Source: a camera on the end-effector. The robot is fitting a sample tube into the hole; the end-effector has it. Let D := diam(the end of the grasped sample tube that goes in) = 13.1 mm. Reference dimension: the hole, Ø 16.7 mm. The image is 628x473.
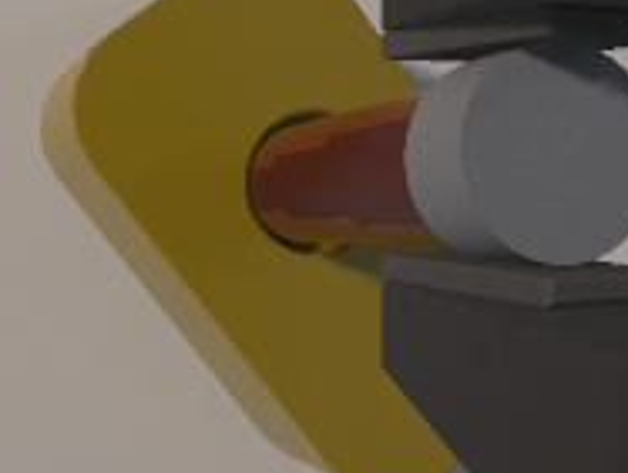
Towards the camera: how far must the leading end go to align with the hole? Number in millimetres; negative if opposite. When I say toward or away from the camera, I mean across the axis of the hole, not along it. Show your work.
Leading end at [304, 183], hole at [318, 183]
Gap along the axis ≈ 6.7 mm
Pushed straight in, it lands at [287, 185]
Its miss has a component of 31.6 px closer to the camera
Scale that way ≈ 8.28 px/mm
Offset = 31.6 / 8.28 = 3.8 mm
Final answer: -3.8

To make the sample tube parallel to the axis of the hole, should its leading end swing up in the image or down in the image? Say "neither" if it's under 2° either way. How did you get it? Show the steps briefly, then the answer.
Leading end at [304, 183]
50 mm back along its center line: [504, 159]
If it were straight, that would be at [504, 159]
The difference has a component of 0.0 px down in the image
At about 13.21 px/mm, that's 0.0 / 13.21 = 0.0 mm
Its tail end leans asin(0.0 / 50) = 0° that way
Final answer: neither

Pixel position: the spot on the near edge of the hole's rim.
[249, 192]

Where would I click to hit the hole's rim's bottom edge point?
[327, 254]

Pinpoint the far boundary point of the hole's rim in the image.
[384, 175]
